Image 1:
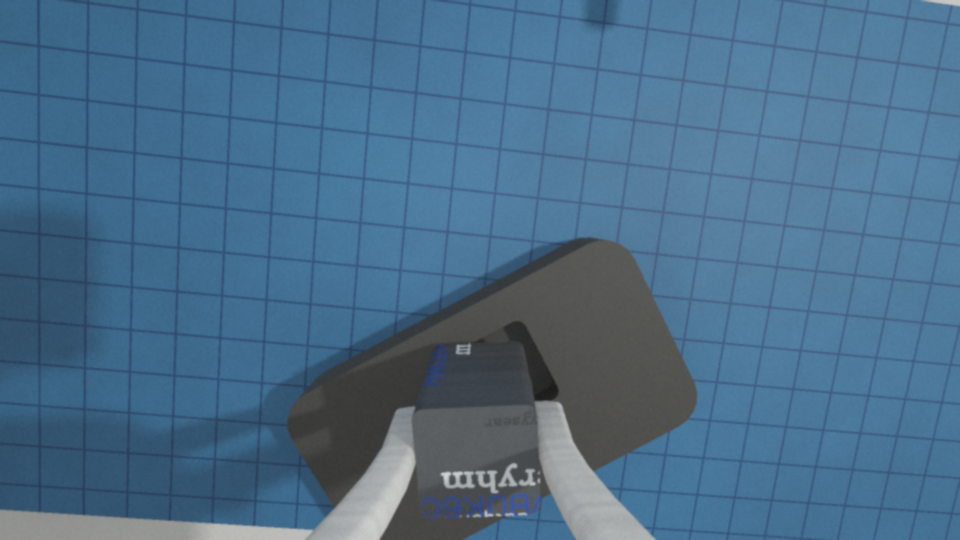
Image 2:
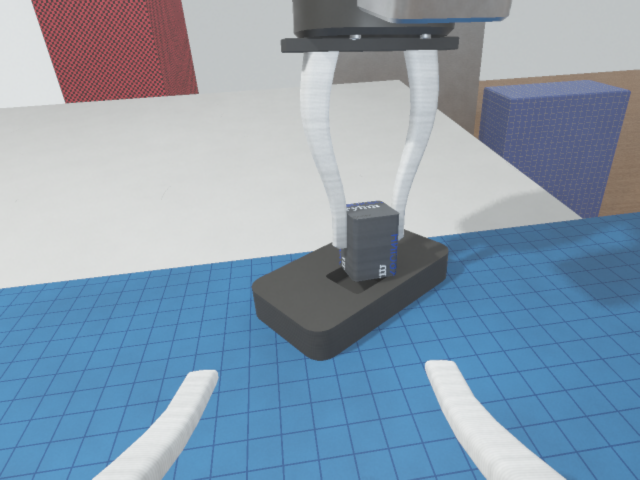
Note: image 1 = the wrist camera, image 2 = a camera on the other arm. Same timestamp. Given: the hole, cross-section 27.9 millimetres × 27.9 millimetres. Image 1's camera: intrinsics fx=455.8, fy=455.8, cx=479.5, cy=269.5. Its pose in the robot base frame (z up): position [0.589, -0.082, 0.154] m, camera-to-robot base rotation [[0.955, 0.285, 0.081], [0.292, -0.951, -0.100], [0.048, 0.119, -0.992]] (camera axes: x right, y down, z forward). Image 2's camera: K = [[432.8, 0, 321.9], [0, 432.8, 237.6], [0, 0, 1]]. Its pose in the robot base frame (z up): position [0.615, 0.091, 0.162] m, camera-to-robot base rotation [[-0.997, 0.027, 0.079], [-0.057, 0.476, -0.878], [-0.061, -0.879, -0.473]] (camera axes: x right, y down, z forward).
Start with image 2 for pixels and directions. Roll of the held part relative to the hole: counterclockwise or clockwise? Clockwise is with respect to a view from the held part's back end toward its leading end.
Clockwise
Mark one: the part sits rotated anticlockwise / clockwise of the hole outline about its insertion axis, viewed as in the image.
clockwise
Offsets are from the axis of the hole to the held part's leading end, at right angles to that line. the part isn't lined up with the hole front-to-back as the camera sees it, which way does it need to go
forward, toward the camera
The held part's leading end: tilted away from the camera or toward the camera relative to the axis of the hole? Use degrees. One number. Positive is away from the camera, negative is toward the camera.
-6
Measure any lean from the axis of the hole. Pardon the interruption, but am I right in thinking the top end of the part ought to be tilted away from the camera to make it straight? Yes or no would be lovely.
No
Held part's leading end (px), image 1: (479, 385)
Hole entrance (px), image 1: (501, 377)
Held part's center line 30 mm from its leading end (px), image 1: (477, 444)
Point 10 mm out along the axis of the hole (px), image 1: (505, 390)
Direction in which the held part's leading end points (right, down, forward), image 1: [0.02, -0.22, 0.98]
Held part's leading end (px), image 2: (367, 268)
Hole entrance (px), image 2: (357, 275)
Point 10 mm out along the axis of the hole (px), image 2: (356, 261)
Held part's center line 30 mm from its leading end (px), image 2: (368, 221)
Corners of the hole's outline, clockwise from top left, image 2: (323, 276), (356, 258), (390, 274), (357, 295)
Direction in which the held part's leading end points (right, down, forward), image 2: [0.02, 0.93, 0.37]
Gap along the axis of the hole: 3 mm
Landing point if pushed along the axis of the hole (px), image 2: (367, 272)
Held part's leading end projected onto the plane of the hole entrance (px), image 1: (479, 382)
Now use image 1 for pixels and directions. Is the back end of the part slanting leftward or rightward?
It slants leftward.
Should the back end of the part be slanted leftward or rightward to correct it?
It should be slanted rightward.
